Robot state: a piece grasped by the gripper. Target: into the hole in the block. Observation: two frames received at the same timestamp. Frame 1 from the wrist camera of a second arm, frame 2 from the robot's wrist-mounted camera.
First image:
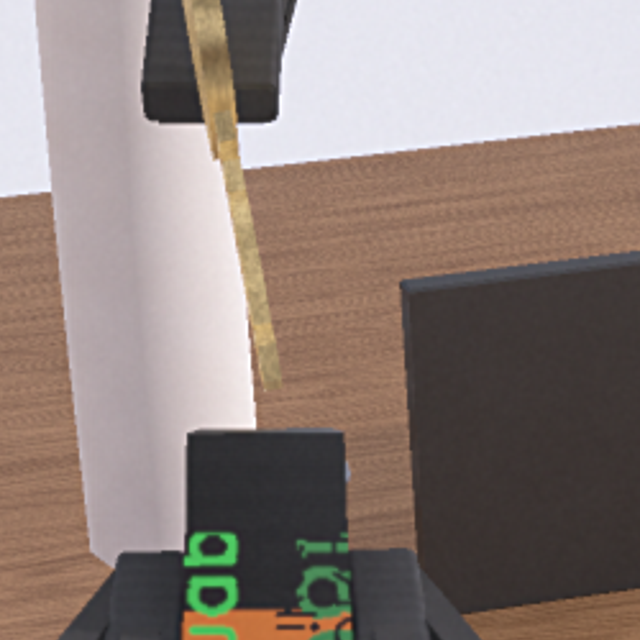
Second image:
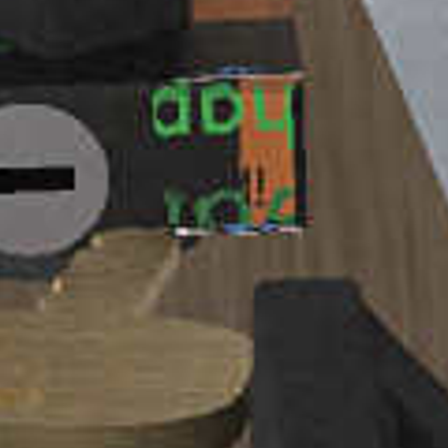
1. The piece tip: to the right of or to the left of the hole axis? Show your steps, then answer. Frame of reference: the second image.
Tip at (138, 239), hole at (28, 179)
Gap along the axis ≈ 15.1 mm
Pushed straight in, it lands at (139, 173)
Its miss has a component of 110.7 px to the right
Scale that way ≈ 12.04 px/mm
Offset = 110.7 / 12.04 = 9.2 mm
So: right
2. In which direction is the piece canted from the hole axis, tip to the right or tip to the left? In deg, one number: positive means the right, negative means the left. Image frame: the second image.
9
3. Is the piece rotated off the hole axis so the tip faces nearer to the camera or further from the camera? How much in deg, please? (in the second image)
further, 8°
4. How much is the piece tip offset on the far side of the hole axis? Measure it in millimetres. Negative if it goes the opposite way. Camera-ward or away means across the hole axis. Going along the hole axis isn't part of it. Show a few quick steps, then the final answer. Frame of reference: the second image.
The second image: tip at (138, 239), hole at (28, 179)
The first image: tip at (273, 385), hole at (276, 475)
Let g be the gap along the axis, d the offset away from the second image's camera, and s the offset to the right in the second image
s ≈ 9.2 mm
In the second image it looks 3.6 mm out along the axis: 0.35 g + 0.94 d - 0.05 s = 3.6
In the first image it looks 8.9 mm out along the axis: 0.88 g + 0.05 d - 0.47 s = 8.9
Solving: g = 15.1 mm, d = -1.3 mm
So: -1.3
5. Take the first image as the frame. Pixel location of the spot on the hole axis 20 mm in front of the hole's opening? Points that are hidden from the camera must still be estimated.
(274, 291)
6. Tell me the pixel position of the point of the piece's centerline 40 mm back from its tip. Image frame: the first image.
(208, 45)
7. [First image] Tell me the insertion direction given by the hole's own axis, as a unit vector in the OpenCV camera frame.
[0.02, 0.84, -0.54]
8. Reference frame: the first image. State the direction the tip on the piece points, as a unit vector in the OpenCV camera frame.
[0.18, 0.90, -0.41]
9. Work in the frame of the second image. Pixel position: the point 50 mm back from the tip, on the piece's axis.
(15, 411)
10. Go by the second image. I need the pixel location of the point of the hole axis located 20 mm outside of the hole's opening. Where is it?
(16, 270)
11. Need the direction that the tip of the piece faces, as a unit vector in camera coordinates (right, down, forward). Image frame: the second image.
[0.14, -0.13, 0.98]
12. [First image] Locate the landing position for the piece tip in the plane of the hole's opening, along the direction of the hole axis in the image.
(274, 521)
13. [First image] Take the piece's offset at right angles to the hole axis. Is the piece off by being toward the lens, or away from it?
Away from the lens, 9.3 mm.
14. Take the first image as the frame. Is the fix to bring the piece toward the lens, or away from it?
Toward the lens, 9.3 mm.
